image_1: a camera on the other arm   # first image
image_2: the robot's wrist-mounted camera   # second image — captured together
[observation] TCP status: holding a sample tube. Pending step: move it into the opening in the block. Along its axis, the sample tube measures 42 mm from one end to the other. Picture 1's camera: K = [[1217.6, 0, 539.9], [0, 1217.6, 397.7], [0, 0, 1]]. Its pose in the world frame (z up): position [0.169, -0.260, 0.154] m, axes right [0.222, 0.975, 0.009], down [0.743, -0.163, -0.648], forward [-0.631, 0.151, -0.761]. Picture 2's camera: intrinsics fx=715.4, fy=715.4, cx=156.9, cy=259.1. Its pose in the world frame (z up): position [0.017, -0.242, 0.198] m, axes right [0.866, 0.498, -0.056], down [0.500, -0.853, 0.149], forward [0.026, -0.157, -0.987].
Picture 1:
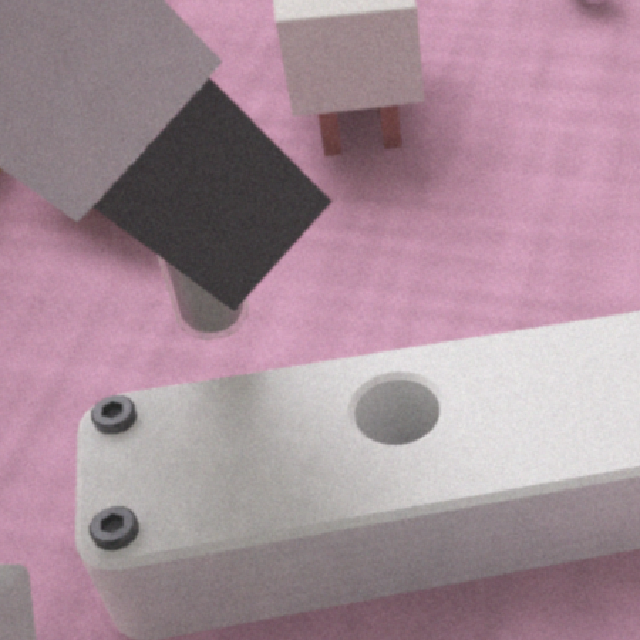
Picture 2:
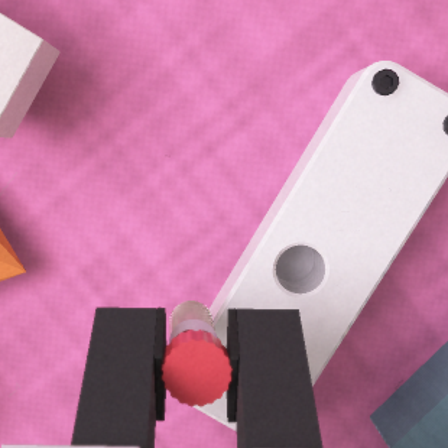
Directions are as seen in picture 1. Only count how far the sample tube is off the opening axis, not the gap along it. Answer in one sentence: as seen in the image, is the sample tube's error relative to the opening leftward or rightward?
Its error is leftward.
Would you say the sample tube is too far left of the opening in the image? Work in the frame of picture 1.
Yes
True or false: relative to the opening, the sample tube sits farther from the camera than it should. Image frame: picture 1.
True
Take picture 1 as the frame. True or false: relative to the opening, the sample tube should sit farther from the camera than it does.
False
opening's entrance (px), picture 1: (396, 408)
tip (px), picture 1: (214, 316)
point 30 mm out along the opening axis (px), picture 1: (377, 254)
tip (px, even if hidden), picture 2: (191, 320)
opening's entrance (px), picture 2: (301, 270)
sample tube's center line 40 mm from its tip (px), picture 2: (196, 370)
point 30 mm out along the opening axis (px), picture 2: (321, 293)
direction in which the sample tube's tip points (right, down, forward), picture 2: [0.02, -0.15, 0.99]
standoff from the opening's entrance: 6 mm
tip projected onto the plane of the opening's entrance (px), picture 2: (191, 314)
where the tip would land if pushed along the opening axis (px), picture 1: (222, 345)
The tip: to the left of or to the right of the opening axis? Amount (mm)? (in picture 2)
left, 27 mm
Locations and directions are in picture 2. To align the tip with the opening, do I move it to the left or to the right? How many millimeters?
right, 27 mm
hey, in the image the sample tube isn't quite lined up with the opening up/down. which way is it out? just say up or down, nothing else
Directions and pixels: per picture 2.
down
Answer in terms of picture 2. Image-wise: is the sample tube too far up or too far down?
Too far down
